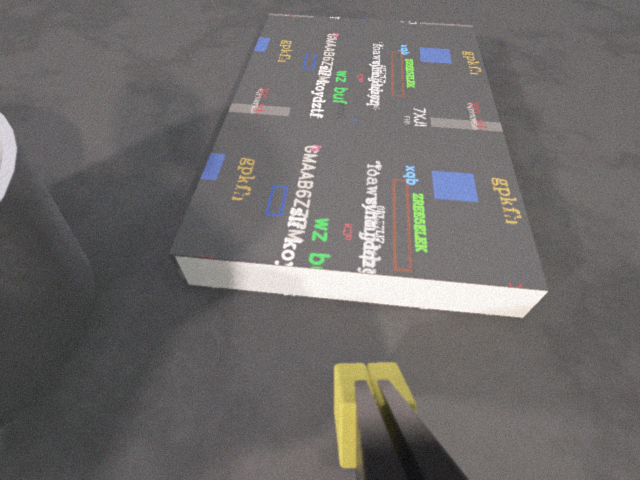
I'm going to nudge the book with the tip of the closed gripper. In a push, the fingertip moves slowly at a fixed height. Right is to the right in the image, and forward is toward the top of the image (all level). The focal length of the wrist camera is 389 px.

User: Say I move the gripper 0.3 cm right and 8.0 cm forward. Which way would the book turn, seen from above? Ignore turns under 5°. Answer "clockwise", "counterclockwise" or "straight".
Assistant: straight
